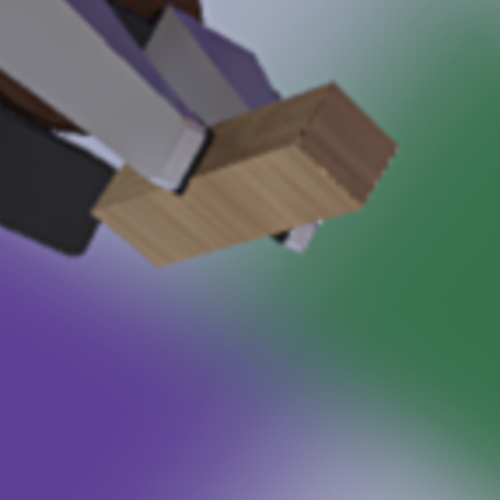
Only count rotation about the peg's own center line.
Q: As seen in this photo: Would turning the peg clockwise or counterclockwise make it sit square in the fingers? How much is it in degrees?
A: counterclockwise, 18 deg
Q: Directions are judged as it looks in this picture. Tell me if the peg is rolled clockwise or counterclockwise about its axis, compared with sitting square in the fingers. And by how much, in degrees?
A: clockwise, 18 deg
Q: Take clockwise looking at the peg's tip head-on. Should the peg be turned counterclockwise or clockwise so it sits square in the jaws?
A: counterclockwise
